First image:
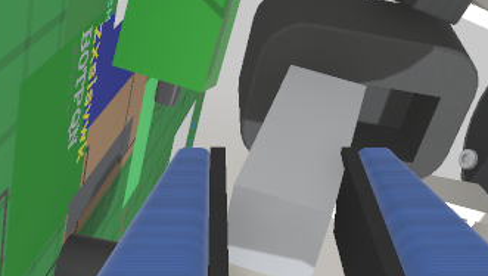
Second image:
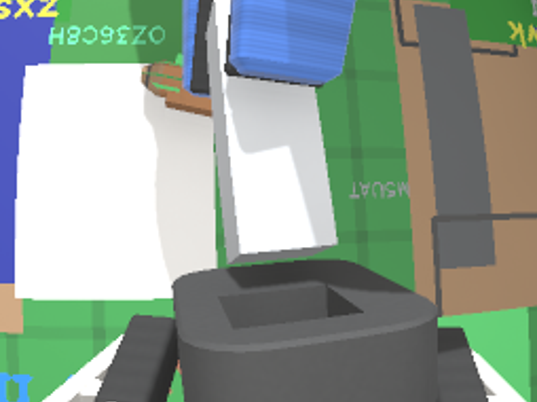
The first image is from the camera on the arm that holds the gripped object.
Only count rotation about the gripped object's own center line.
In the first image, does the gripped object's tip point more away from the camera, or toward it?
Away
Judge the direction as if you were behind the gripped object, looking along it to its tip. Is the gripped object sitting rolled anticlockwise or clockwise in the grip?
Clockwise
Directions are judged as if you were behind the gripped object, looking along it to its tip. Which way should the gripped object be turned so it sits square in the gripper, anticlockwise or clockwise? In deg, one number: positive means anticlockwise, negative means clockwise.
10
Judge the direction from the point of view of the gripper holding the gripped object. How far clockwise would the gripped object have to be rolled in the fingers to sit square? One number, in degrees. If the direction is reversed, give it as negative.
-10
